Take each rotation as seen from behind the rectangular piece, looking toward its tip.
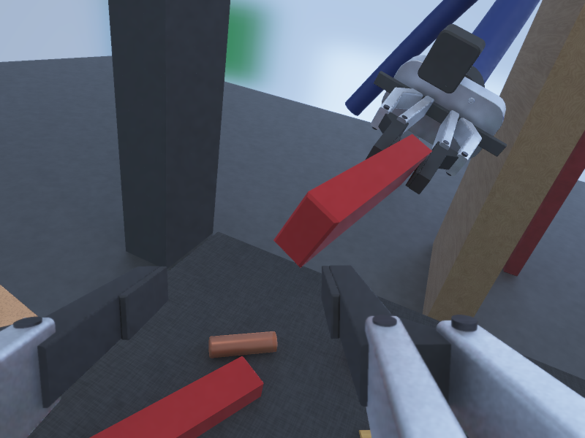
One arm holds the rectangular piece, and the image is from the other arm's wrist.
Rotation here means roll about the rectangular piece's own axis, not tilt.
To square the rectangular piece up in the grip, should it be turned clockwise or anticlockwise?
Clockwise
